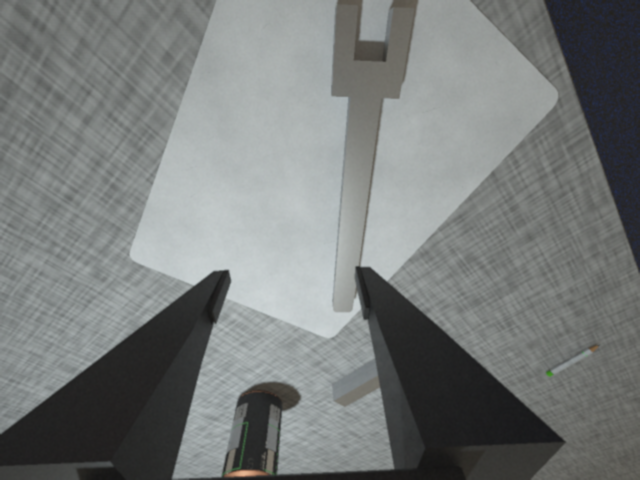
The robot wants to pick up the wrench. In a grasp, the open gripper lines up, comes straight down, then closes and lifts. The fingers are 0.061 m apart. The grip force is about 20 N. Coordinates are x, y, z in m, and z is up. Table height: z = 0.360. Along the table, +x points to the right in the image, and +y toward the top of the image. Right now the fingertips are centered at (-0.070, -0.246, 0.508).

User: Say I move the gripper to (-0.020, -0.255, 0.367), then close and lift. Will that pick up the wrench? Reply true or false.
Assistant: true

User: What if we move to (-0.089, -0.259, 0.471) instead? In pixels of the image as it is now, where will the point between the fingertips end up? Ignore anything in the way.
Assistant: (266, 253)

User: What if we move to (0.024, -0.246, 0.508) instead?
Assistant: (480, 269)
